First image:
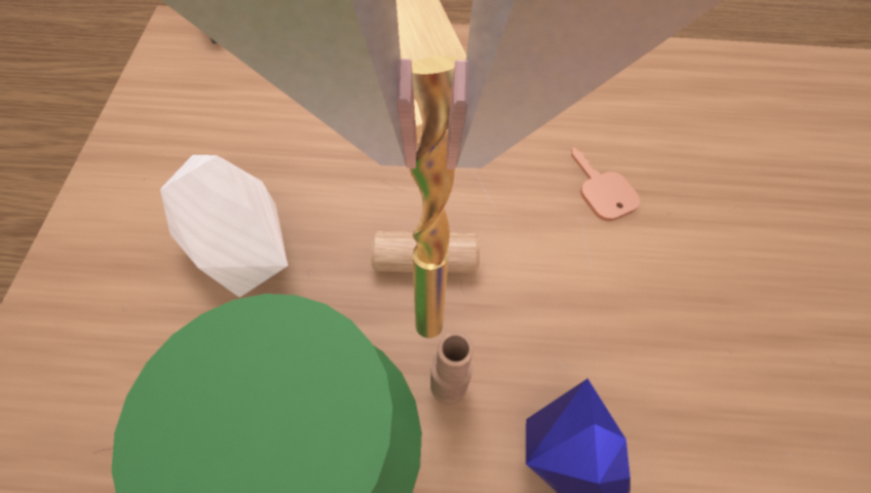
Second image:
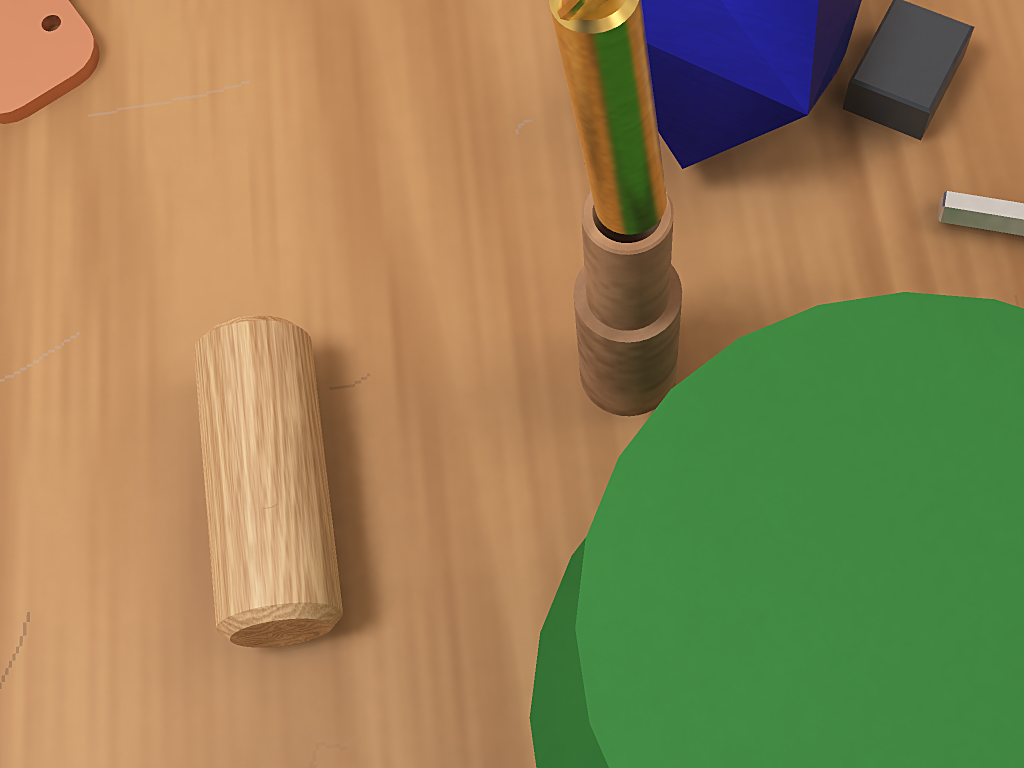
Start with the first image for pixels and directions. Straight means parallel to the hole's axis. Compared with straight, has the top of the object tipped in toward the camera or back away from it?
It has tipped 5 degrees back away from the camera.
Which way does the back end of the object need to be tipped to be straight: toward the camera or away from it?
The back end needs to be tipped toward the camera.
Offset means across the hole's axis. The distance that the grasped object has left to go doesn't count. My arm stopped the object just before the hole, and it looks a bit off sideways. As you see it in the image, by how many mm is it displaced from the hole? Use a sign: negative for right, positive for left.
+10 mm
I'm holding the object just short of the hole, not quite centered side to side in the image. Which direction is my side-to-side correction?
Rightward.
